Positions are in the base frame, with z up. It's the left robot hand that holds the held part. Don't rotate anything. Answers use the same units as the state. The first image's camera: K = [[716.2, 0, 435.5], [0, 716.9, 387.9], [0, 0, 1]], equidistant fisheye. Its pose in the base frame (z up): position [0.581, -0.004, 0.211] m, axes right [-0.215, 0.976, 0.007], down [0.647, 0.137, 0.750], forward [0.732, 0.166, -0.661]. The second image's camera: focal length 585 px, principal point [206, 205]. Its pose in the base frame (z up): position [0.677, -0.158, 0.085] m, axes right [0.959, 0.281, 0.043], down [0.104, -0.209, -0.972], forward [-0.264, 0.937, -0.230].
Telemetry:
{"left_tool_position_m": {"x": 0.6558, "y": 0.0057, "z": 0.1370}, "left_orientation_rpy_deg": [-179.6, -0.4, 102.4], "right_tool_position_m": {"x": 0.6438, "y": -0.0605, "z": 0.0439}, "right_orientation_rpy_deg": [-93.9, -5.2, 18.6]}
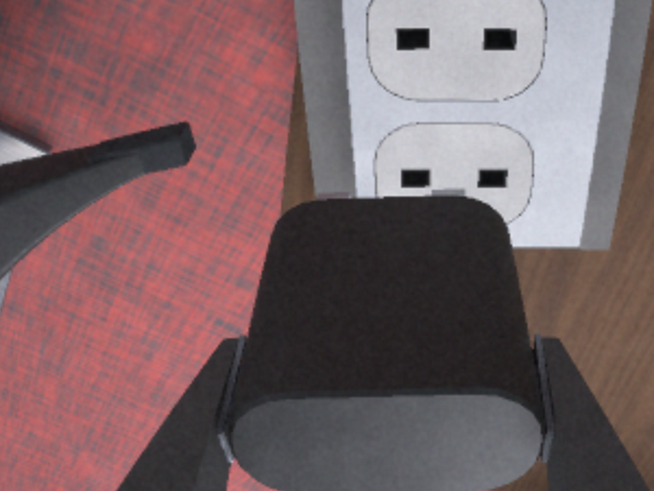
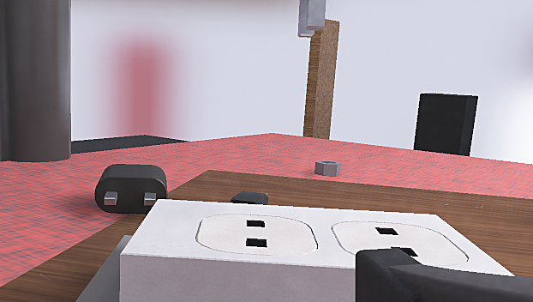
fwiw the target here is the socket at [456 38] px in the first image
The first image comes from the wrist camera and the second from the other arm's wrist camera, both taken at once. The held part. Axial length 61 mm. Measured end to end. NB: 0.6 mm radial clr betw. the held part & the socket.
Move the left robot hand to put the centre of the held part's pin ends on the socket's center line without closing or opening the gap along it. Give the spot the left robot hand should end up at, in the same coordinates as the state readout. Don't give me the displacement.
{"x": 0.6426, "y": 0.0173, "z": 0.1370}
